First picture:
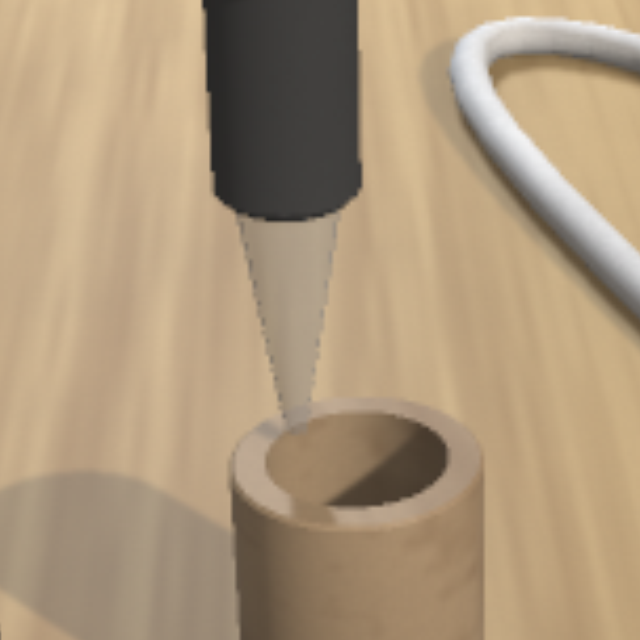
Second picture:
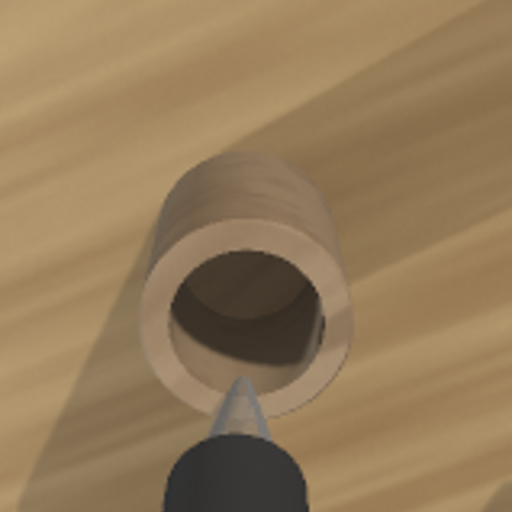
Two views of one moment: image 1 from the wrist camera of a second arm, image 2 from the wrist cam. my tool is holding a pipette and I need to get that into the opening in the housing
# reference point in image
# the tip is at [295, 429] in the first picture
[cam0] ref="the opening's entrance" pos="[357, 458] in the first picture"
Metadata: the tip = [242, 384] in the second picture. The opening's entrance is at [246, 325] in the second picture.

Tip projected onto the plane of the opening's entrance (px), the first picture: [296, 445]
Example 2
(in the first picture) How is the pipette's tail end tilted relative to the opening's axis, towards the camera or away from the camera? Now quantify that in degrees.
Away, 1°
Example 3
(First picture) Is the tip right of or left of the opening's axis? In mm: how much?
Left, 6 mm
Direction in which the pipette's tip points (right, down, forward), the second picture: [0.03, -0.46, 0.89]
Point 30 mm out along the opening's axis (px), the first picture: [348, 180]
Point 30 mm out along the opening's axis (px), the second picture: [247, 446]
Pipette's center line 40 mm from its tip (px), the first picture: [282, 45]
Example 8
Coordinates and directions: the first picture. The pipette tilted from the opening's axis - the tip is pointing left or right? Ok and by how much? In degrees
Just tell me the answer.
0°
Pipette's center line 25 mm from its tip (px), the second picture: [236, 491]
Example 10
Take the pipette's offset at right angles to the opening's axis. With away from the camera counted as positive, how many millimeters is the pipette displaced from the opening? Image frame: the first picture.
3 mm
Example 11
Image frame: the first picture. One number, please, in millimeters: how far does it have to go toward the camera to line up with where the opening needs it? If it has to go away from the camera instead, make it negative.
+3 mm
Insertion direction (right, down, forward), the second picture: [0.00, -0.46, 0.89]
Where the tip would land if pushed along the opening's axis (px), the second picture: [242, 377]
